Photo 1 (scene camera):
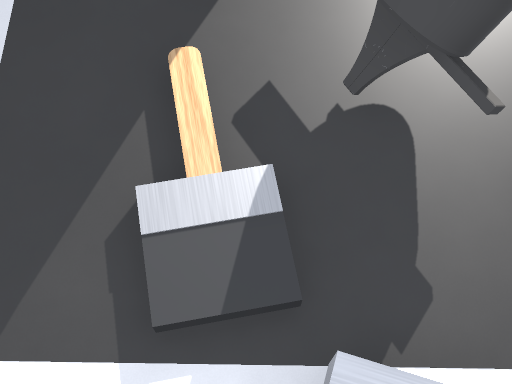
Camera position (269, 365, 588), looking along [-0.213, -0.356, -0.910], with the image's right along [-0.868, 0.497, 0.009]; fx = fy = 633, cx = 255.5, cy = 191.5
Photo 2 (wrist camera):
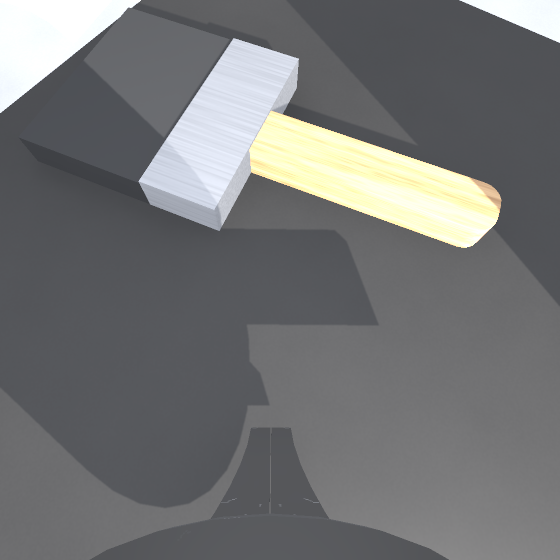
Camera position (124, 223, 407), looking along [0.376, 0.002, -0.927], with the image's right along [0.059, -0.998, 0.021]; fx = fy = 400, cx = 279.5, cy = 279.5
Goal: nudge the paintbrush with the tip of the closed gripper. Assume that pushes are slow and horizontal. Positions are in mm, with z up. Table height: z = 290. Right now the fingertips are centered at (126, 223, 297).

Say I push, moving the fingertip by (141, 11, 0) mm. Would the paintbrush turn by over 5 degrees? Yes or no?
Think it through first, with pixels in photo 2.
The push goes from (270, 433) to (268, 44).
In photo 2, it goes mostly up.
The center of mass is at (227, 129).
The push's line passes right of the center of mass.
Pushing up, right of the center of mass, turns it counterclockwise.
Answer: Yes

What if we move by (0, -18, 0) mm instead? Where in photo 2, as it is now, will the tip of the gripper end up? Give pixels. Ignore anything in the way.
(339, 437)

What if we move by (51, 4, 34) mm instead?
(269, 190)

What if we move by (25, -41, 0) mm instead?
(422, 346)
